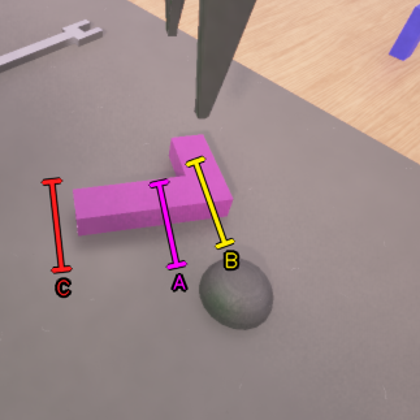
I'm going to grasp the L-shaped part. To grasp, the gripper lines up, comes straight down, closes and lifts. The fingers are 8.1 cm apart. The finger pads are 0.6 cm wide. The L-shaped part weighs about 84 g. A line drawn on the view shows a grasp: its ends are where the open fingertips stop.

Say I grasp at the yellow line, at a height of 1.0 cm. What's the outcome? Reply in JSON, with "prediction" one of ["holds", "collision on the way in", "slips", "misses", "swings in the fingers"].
{"prediction": "collision on the way in"}
